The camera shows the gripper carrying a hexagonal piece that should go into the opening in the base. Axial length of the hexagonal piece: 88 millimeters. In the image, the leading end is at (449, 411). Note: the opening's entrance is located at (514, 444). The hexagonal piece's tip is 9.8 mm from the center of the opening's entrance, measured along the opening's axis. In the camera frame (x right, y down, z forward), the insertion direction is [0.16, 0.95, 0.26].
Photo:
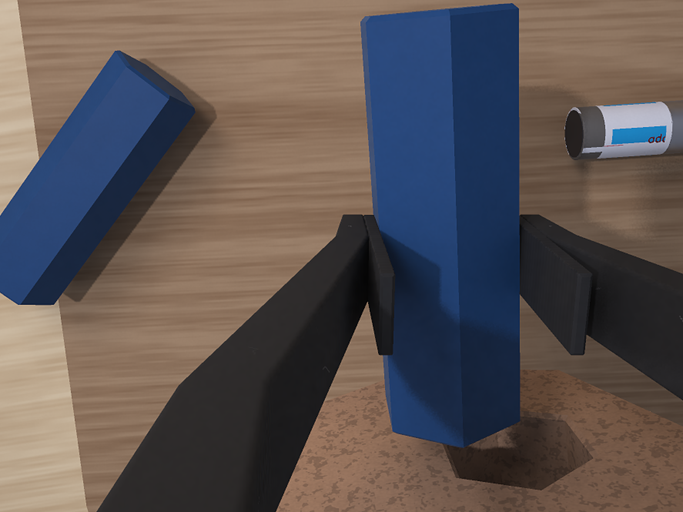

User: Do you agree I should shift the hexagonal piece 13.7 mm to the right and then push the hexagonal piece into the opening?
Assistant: Not yet. Tilt the hexagonal piece's tail end 4 deg to the left and 2 deg away from the viewer, pivoting on its leading end. Turn it 2 deg anticlockwise, as seen from its tail end. Then make that move, and guide it straight in.
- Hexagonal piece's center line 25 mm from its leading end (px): (446, 310)
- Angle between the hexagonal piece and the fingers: 87 deg
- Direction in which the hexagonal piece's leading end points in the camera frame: [0.09, 0.95, 0.31]
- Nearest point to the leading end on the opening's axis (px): (511, 406)
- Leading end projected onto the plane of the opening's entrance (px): (454, 449)
